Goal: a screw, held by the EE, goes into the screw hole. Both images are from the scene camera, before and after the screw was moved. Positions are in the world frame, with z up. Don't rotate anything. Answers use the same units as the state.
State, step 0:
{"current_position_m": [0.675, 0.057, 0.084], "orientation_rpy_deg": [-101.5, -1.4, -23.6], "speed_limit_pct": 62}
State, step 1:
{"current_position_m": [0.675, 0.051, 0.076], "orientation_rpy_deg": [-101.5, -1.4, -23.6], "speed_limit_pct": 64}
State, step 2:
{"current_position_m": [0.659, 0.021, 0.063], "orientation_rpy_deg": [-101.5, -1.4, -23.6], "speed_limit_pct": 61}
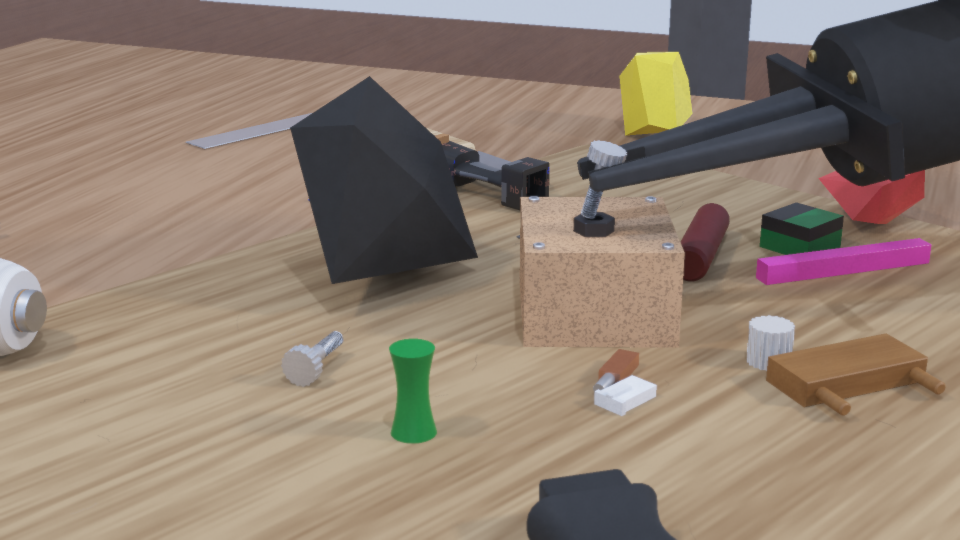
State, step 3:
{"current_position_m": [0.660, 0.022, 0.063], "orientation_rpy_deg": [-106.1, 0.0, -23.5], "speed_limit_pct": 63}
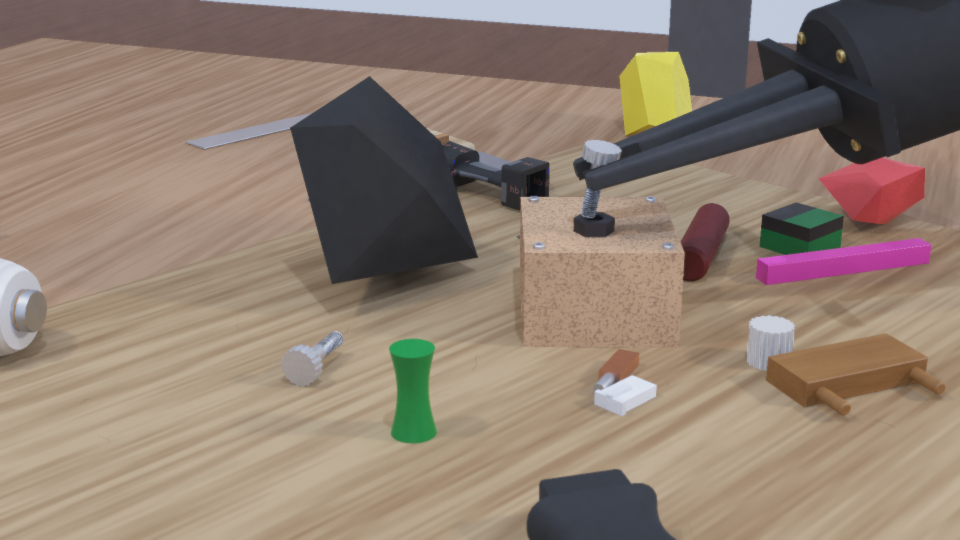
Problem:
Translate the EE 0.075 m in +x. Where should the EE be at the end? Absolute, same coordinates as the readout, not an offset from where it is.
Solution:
[0.735, 0.022, 0.063]
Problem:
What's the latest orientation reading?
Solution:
[-106.1, 0.0, -23.5]
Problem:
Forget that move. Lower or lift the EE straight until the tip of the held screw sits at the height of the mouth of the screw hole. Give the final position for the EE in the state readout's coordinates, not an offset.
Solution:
[0.660, 0.022, 0.062]
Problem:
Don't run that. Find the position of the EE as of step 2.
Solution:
[0.659, 0.021, 0.063]
